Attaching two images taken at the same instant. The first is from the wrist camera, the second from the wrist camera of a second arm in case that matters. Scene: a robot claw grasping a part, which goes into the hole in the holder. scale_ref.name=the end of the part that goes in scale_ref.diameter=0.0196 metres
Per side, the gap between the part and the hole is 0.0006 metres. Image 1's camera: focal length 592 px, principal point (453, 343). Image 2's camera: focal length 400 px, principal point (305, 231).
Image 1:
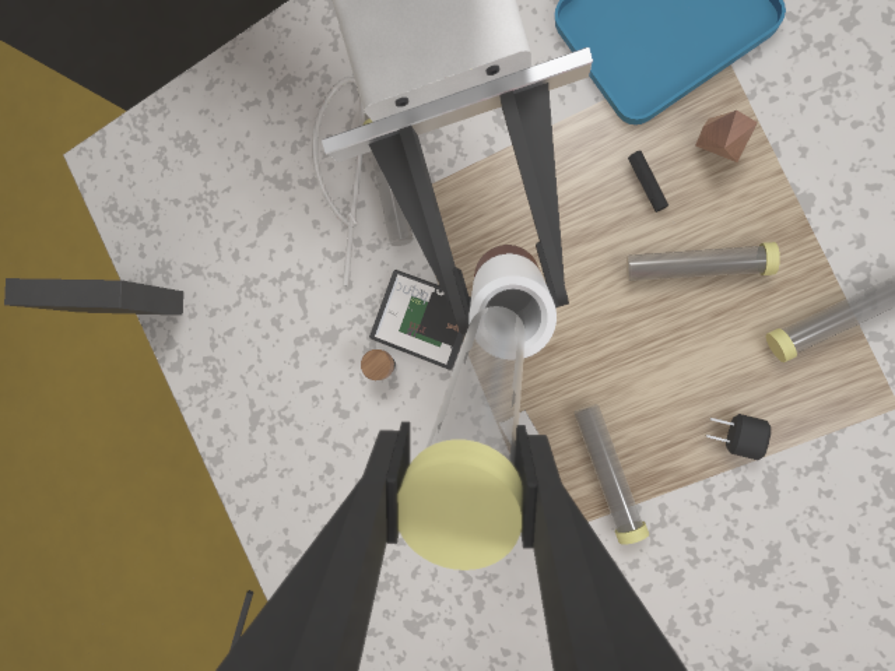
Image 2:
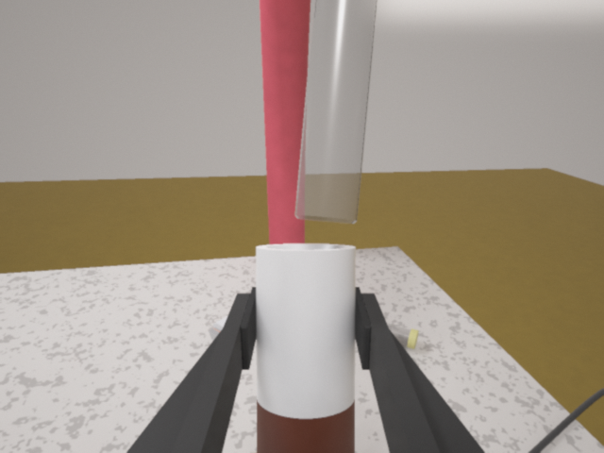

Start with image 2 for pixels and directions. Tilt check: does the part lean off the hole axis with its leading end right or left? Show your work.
Leading end at (325, 221)
50 mm back along its center line: (340, 61)
If it were straight, that would be at (325, 59)
The difference has a component of 14.6 px right
At about 3.22 px/mm, that's 14.6 / 3.22 = 4.5 mm
Its rear end leans asin(4.5 / 50) = 5° that way, so its leading end points left
Answer: left
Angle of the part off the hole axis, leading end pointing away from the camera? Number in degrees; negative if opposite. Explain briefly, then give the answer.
Leading end at (325, 221)
50 mm back along its center line: (340, 61)
If it were straight, that would be at (325, 59)
The difference has a component of 1.5 px away from the camera
At about 1.28 px/mm, that's 1.5 / 1.28 = 1.2 mm
Its rear end leans asin(1.2 / 50) = 1° that way, so its leading end points towards the camera
Answer: -1
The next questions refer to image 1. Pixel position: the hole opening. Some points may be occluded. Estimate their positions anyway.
(512, 318)
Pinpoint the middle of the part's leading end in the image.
(496, 332)
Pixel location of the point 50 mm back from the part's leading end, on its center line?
(483, 395)
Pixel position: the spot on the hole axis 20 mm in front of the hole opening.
(514, 335)
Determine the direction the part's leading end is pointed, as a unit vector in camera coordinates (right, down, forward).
[0.14, -0.35, 0.93]
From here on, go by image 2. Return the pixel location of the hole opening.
(305, 246)
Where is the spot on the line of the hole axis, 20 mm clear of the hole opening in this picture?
(305, 182)
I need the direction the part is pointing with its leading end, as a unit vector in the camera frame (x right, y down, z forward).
[-0.09, 1.00, 0.01]
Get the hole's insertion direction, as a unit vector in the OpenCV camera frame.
[0.00, 1.00, 0.03]
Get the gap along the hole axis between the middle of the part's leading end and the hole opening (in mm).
8.0 mm
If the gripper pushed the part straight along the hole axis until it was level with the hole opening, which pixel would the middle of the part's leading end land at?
(325, 246)
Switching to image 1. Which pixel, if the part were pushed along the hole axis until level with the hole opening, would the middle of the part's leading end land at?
(496, 326)
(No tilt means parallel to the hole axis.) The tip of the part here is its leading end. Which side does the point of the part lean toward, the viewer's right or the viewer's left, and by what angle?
The viewer's right, 5°
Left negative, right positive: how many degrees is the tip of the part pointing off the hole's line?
5°
